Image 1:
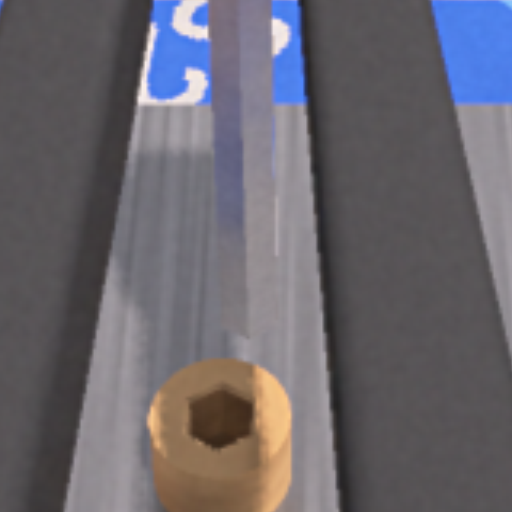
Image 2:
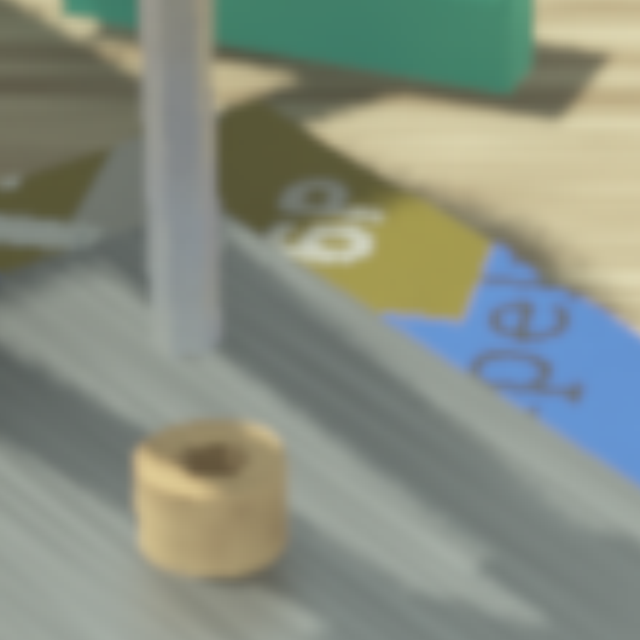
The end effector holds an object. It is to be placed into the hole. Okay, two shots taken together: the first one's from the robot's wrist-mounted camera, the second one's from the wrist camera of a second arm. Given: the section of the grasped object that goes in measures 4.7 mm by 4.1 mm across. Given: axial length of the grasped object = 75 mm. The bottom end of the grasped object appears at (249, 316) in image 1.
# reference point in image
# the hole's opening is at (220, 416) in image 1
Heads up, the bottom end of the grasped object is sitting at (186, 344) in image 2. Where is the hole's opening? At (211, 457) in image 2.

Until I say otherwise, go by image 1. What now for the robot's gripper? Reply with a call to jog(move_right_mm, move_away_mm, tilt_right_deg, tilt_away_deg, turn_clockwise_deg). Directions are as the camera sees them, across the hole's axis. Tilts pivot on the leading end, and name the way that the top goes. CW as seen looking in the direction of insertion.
jog(-2.5, -0.8, 0, 0, 0)
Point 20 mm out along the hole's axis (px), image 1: (211, 237)
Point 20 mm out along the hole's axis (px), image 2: (204, 205)
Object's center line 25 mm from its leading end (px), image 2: (175, 9)
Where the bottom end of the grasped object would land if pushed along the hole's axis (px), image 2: (190, 473)
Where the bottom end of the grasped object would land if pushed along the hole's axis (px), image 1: (252, 405)
